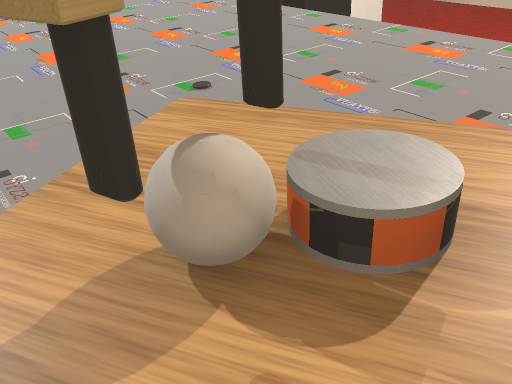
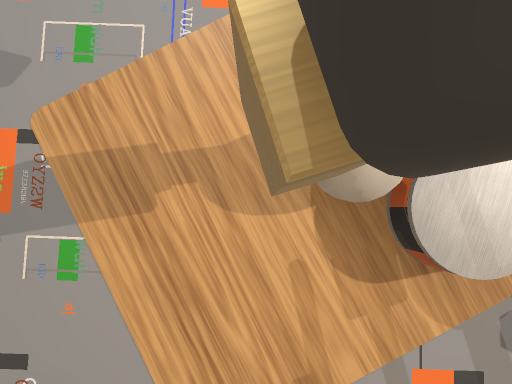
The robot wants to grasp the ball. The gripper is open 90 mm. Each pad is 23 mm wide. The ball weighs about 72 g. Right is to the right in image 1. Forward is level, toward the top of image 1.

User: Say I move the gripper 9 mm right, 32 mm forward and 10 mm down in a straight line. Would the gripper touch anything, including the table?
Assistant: Yes
